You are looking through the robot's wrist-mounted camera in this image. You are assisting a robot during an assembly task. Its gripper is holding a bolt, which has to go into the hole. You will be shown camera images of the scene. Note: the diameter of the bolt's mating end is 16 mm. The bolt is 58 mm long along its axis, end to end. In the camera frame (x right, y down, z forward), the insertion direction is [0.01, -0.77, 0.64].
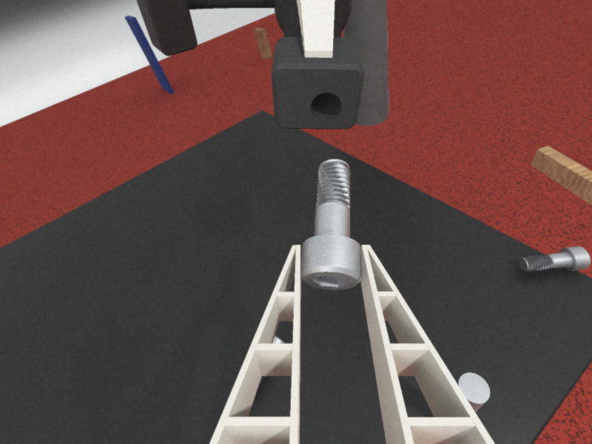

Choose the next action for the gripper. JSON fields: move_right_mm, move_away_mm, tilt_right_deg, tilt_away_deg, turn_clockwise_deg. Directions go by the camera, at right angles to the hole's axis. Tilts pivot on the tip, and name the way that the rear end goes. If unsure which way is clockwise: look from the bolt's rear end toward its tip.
{"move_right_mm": -1.6, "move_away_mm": -16.2, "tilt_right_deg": 6, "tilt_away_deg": -8, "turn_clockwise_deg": 0}

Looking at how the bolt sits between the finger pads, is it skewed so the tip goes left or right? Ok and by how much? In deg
Right, 5°
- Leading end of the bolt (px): (334, 168)
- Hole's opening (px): (326, 107)
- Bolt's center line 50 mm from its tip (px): (330, 262)
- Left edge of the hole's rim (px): (310, 109)
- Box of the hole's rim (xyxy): [310, 92, 341, 121]
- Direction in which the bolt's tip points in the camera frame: [0.08, -0.85, 0.52]
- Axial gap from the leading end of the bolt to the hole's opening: 29.5 mm
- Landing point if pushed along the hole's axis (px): (331, 133)
